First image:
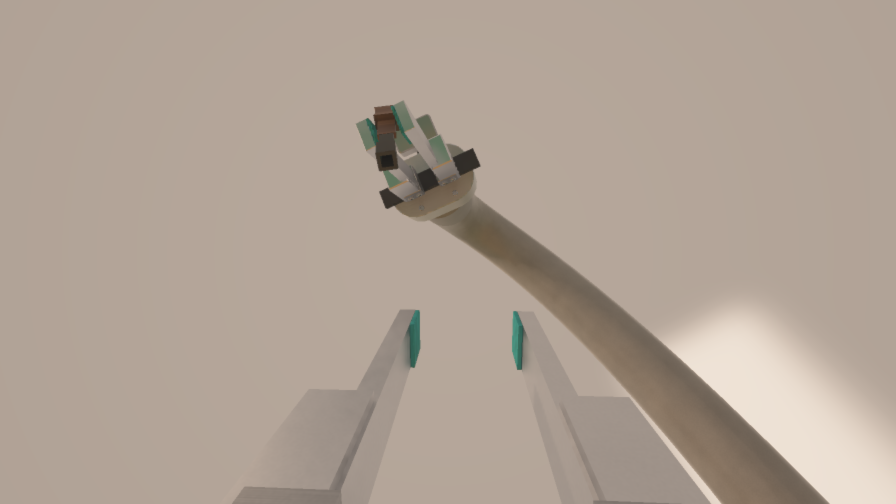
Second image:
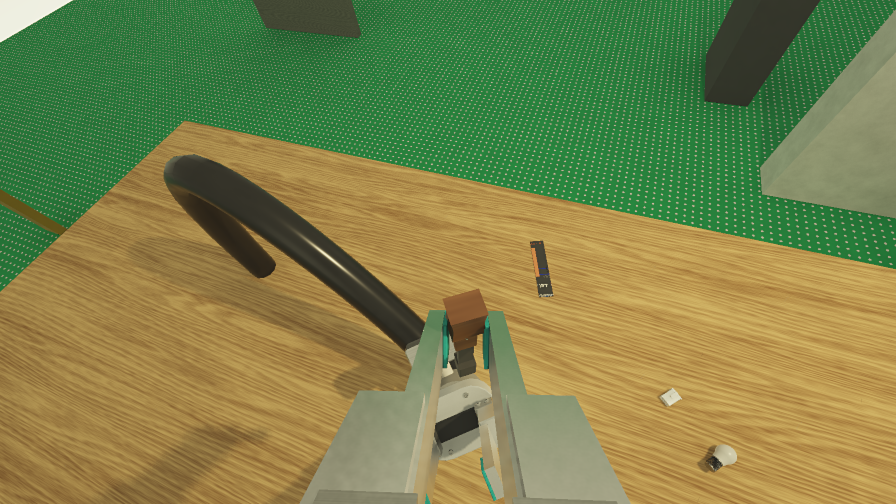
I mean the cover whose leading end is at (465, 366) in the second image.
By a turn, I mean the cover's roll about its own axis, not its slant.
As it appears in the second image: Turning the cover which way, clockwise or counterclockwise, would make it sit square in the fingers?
Clockwise
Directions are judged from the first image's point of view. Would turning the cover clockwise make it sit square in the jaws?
No
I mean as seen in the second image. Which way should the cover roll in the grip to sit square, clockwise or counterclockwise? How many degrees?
Clockwise, 18 degrees
